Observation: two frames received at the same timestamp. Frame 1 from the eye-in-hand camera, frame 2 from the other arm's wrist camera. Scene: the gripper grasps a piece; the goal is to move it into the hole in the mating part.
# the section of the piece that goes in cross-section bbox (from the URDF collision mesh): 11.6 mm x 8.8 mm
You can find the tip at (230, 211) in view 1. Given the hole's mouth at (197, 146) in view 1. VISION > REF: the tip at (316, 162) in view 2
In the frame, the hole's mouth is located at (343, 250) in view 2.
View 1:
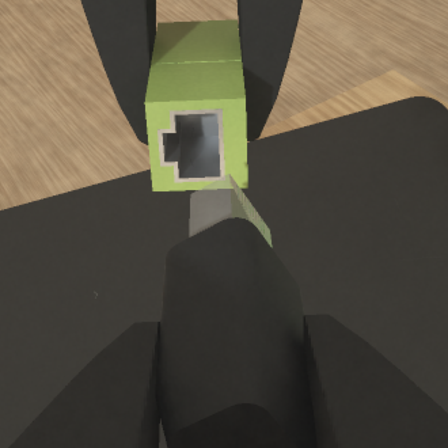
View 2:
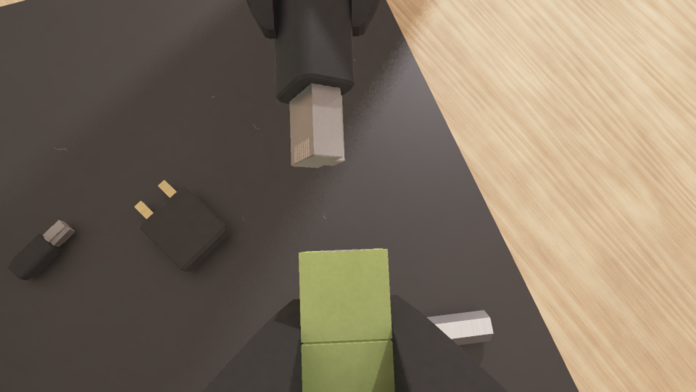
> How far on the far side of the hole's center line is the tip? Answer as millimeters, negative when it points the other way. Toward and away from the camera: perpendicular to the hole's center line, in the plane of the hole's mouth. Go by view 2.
1.1
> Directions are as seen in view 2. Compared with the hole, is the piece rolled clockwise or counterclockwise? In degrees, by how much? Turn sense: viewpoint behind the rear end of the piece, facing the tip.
counterclockwise, 29°
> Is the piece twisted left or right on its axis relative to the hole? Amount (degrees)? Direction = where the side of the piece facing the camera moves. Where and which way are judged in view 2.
right, 29°
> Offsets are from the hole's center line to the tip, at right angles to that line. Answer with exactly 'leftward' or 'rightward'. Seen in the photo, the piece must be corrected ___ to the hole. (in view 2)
rightward
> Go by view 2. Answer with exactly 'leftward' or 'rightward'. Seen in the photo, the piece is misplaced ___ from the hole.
leftward
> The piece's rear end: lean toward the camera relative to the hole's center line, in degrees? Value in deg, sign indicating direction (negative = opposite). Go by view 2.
0
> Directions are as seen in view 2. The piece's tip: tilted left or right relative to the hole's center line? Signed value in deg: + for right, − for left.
0
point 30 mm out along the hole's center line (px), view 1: (195, 253)
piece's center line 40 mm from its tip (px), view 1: (241, 430)
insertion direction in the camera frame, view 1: [-0.03, -0.45, 0.89]
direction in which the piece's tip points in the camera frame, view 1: [-0.03, -0.46, 0.89]
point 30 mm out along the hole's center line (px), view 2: (337, 108)
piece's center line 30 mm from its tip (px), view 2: (311, 28)
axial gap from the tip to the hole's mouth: 18.7 mm
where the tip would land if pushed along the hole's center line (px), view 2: (319, 251)
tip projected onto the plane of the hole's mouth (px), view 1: (227, 150)
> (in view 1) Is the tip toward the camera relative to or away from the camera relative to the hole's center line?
away
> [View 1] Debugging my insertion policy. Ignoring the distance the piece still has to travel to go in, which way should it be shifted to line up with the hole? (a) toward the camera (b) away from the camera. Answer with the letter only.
a
